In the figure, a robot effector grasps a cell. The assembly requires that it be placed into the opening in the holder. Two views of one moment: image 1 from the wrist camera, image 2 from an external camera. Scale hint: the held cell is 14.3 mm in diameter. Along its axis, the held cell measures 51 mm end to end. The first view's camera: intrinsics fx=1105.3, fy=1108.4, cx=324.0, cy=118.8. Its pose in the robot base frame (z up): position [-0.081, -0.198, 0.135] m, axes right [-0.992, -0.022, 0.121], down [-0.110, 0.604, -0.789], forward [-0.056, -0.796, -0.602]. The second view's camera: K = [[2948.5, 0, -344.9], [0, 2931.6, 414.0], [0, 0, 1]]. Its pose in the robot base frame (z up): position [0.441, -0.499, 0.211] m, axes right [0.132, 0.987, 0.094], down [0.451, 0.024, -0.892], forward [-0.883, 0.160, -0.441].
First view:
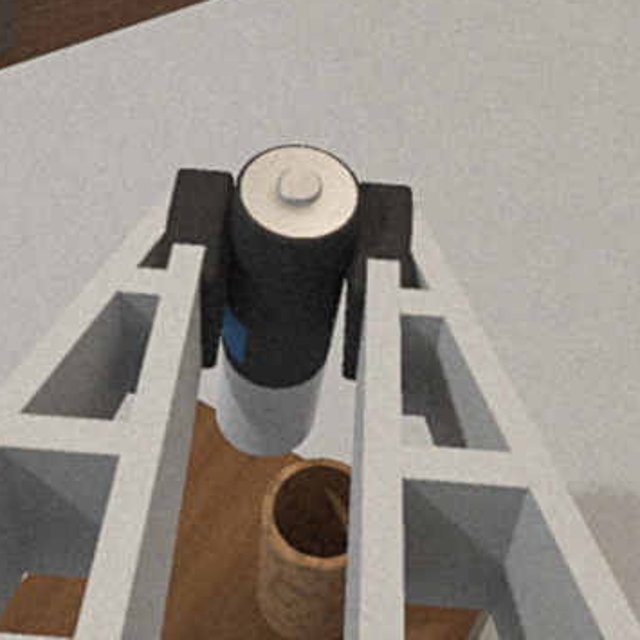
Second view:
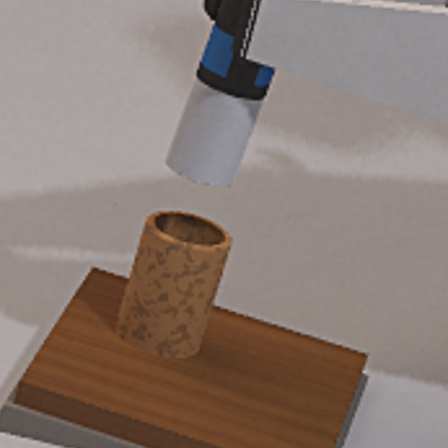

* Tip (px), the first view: (265, 411)
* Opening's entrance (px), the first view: (322, 510)
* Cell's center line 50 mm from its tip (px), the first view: (299, 190)
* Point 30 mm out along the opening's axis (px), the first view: (338, 395)
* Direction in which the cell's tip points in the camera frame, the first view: [-0.11, 0.68, 0.72]
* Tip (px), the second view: (198, 173)
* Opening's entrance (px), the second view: (189, 229)
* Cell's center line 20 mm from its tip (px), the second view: (232, 81)
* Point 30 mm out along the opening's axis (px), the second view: (229, 95)
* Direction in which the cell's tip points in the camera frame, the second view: [-0.25, 0.87, 0.41]
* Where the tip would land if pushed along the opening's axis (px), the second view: (176, 246)
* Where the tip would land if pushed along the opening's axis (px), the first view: (261, 472)
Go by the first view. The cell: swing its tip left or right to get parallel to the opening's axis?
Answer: Right
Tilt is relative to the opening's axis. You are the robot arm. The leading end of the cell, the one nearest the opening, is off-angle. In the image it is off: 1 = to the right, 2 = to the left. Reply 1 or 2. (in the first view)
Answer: 2
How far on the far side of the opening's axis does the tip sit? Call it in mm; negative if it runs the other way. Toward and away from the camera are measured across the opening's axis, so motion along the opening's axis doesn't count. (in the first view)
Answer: 5.2
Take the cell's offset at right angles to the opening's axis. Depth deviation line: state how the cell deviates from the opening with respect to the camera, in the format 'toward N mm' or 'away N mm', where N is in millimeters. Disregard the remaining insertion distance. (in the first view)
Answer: away 5.2 mm
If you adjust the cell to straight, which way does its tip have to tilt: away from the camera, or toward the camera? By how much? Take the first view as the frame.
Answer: Toward the camera, 5 degrees
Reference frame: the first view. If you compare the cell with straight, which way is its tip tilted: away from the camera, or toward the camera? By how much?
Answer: Away from the camera, 5 degrees
